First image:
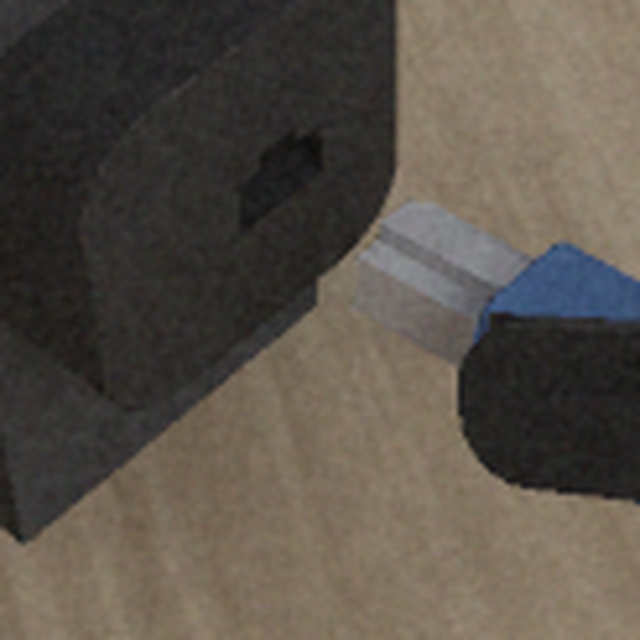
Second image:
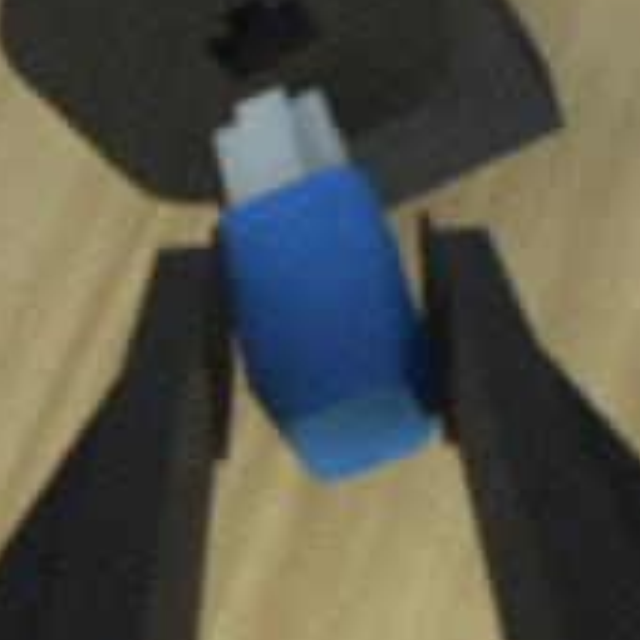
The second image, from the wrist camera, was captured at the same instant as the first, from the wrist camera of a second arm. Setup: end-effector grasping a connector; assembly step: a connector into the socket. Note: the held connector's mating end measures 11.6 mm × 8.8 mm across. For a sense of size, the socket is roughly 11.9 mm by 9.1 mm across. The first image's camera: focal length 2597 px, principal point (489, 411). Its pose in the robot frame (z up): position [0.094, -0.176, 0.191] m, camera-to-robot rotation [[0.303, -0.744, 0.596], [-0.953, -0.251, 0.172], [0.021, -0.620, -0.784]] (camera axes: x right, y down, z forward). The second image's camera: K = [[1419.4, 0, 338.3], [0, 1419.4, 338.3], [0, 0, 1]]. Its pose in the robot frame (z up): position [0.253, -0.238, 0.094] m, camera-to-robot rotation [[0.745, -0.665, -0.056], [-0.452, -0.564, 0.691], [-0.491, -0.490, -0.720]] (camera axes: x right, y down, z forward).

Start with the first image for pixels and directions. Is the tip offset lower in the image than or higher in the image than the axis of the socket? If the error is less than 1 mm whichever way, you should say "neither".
neither
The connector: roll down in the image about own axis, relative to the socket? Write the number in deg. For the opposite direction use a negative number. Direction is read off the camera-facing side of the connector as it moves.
-10
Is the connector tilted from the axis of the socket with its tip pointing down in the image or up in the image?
Down
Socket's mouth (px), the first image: (281, 179)
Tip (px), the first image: (388, 253)
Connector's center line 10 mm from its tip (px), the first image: (471, 299)
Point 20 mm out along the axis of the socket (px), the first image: (429, 280)
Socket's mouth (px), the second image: (265, 40)
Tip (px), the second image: (277, 131)
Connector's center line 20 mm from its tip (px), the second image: (313, 266)
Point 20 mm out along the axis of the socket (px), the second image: (282, 167)
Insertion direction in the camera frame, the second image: [-0.12, -0.78, 0.61]
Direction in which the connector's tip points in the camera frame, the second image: [-0.20, -0.74, 0.64]
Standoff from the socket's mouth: 14.7 mm
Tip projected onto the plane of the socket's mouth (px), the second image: (264, 40)
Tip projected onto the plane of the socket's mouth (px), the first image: (280, 180)
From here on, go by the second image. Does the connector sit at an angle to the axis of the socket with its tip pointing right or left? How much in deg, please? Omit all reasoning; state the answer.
5° left
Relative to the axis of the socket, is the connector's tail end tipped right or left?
Right
